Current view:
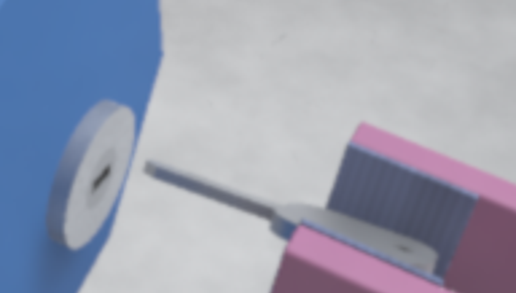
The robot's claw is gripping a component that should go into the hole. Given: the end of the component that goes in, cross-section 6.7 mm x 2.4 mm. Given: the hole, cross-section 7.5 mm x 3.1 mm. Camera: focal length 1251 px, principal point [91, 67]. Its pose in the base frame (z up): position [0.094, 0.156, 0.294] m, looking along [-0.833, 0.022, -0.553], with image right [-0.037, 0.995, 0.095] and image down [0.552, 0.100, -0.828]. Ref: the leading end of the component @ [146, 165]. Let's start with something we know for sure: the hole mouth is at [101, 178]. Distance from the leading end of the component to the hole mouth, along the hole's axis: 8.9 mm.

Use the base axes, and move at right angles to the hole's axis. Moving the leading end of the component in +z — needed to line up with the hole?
No
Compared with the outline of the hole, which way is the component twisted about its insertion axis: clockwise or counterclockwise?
It's twisted clockwise.
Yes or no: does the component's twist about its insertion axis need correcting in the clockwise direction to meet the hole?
No
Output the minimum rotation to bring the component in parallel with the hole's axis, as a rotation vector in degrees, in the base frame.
[-2, 1, 1]
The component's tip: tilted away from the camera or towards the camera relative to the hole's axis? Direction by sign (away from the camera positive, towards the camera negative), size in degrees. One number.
2
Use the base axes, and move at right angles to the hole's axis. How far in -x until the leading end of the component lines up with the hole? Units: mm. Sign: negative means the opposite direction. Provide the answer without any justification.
0.6
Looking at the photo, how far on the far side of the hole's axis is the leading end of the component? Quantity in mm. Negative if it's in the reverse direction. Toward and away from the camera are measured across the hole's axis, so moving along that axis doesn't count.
-5.3
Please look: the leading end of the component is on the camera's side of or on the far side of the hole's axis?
Camera's side
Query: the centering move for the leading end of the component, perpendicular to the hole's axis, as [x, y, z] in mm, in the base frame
[-0.6, 0.3, -7.5]
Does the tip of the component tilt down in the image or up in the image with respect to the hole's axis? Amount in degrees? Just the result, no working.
Down, 1 degree
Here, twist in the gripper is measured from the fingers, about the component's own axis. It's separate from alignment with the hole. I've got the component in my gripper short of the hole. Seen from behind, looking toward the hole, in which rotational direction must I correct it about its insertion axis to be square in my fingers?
Counter-clockwise
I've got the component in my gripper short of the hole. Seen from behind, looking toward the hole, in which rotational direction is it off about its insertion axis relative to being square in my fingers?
Clockwise
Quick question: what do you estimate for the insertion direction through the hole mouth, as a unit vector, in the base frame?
[-0.43, -0.90, 0.00]
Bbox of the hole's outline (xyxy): [91, 161, 110, 194]
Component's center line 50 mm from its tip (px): [409, 261]
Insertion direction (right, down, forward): [-0.88, -0.33, 0.34]
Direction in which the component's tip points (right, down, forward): [-0.88, -0.30, 0.38]
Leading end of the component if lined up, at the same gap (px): [143, 194]
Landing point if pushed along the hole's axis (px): [103, 148]
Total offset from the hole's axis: 7.5 mm
